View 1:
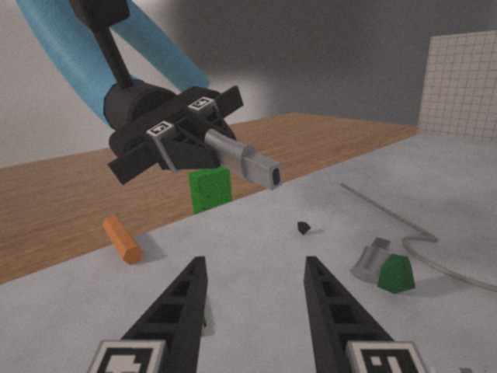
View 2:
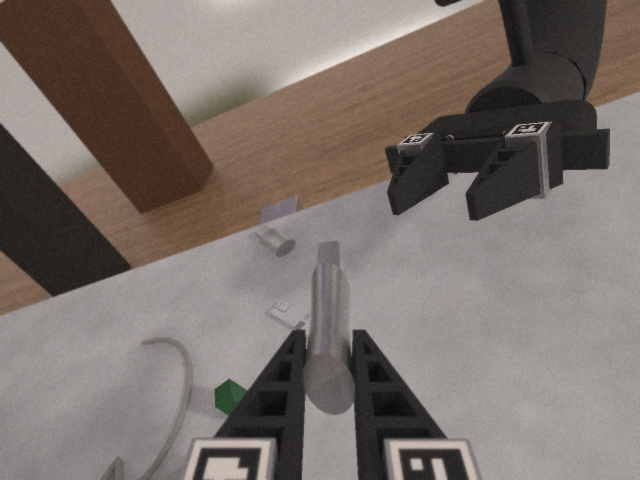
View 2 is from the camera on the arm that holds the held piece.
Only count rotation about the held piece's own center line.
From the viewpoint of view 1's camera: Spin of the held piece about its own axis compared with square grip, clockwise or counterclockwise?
Clockwise

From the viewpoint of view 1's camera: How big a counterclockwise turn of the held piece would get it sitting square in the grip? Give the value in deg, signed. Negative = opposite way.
10
